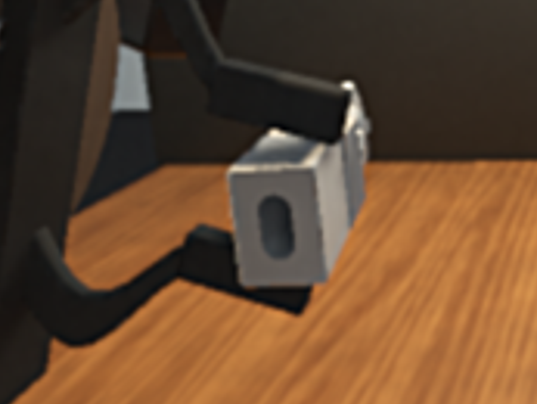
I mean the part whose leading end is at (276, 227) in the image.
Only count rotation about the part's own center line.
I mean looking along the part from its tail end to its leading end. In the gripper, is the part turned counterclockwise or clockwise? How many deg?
Clockwise, 18°

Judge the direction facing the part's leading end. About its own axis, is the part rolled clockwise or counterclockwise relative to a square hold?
Counterclockwise

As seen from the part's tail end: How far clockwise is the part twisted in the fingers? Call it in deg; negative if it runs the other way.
+18
